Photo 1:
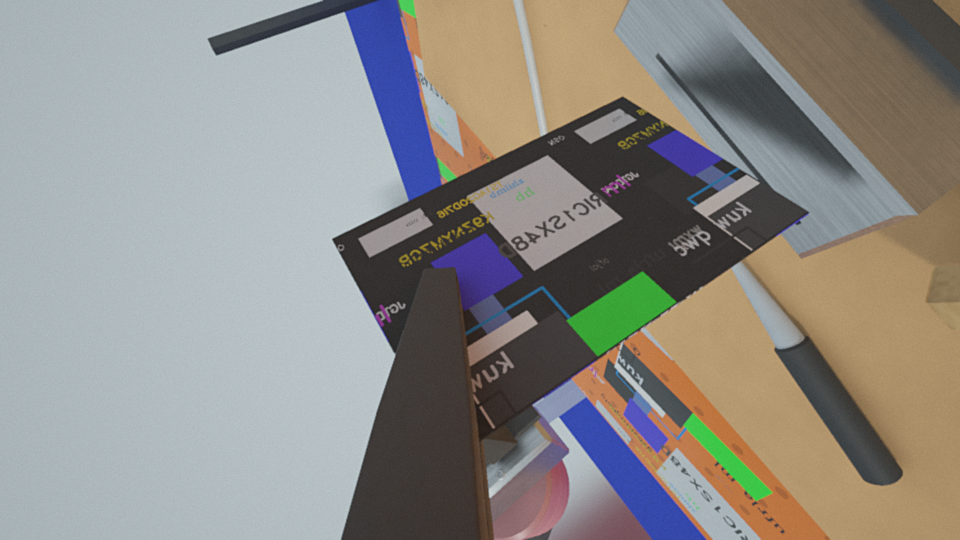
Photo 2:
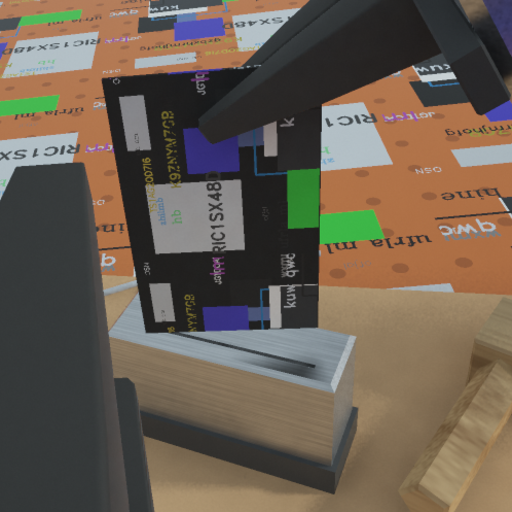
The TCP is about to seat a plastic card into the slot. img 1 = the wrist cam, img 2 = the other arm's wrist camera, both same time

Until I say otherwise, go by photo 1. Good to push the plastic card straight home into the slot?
No. Turn the plastic card 21° clockwise, as seen from its back end. Then guide it straight in.
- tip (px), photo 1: (702, 147)
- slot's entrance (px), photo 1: (724, 134)
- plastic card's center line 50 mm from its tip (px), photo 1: (535, 242)
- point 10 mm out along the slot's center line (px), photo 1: (695, 151)
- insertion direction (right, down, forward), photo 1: [0.84, -0.48, 0.26]
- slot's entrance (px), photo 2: (231, 346)
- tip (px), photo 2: (230, 330)
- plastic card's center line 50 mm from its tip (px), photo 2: (219, 195)
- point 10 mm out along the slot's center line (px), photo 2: (230, 323)
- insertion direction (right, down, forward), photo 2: [0.12, 0.78, 0.61]
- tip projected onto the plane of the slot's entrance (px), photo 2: (231, 346)
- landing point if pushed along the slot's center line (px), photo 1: (723, 135)
